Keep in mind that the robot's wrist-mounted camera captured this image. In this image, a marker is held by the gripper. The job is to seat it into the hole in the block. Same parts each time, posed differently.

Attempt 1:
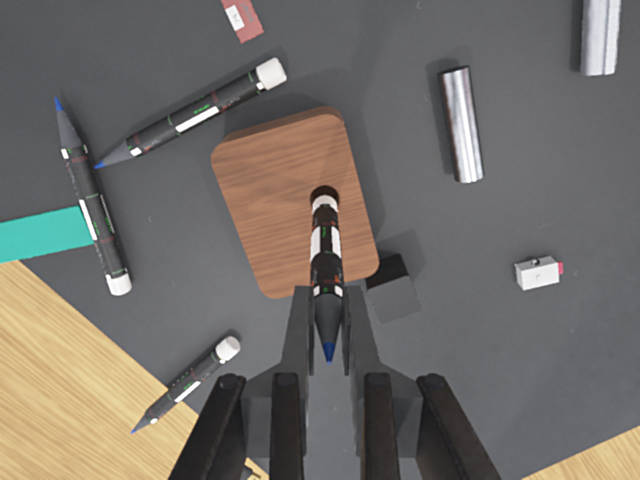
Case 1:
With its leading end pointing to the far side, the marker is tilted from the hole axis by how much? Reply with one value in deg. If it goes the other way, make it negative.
0
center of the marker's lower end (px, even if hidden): [324, 206]
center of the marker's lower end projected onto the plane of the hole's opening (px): [324, 199]
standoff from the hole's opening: 12.1 mm

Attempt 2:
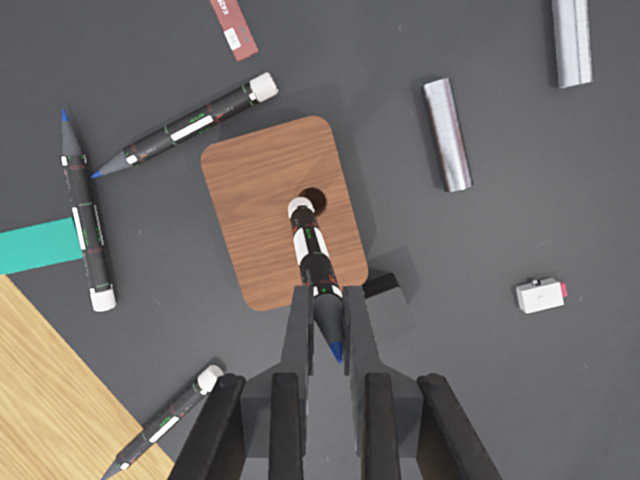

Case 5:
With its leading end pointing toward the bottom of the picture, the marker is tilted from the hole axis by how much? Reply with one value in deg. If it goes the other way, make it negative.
-13
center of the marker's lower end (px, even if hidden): [300, 208]
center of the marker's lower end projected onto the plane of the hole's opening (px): [301, 205]

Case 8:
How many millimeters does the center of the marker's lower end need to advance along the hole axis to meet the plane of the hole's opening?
Unclear from nearly end-on: about 3 to 33 mm. A side view would help.

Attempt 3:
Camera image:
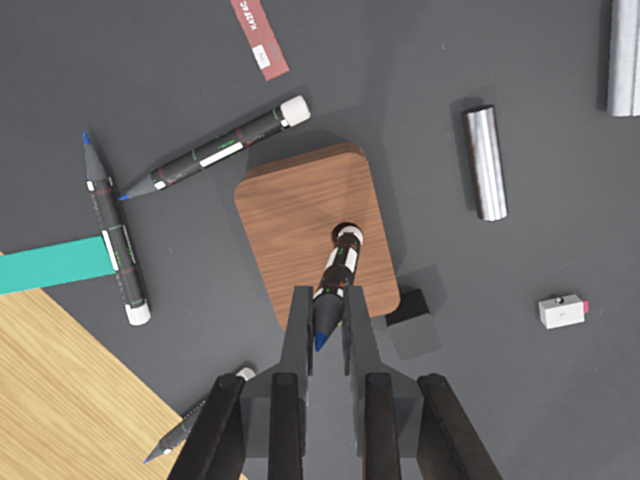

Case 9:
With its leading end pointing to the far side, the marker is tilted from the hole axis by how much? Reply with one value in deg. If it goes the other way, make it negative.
8
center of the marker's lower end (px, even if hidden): [350, 237]
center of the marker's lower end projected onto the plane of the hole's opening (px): [350, 235]
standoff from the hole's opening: 3.9 mm

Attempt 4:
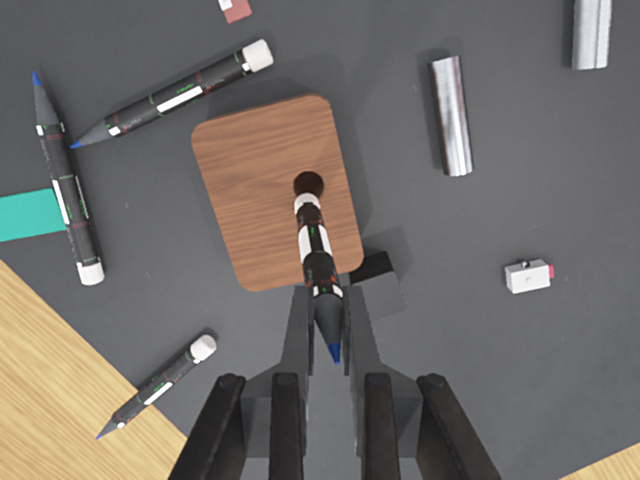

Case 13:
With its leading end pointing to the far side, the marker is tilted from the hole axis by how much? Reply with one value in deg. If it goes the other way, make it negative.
-4
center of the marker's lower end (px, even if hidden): [306, 204]
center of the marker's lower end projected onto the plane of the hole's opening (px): [306, 202]

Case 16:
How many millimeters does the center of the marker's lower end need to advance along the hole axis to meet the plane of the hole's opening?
Unclear from nearly end-on: about 0 to 25 mm. A side view would help.

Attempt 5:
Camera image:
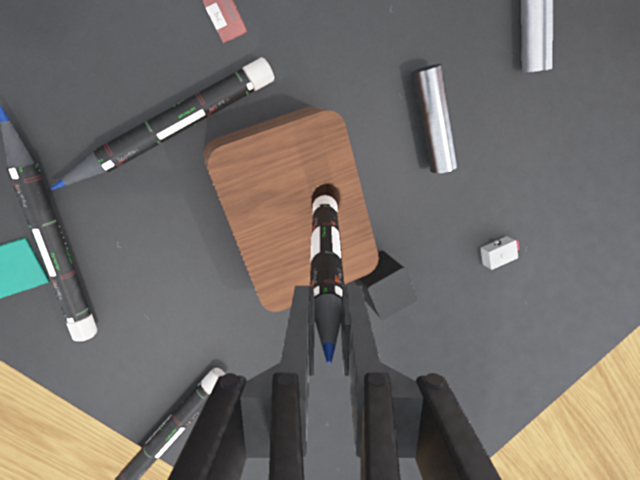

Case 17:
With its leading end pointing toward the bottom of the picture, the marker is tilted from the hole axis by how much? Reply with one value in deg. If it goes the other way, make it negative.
-4
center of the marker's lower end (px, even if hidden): [324, 206]
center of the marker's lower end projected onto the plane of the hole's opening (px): [321, 203]
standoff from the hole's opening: 6.1 mm
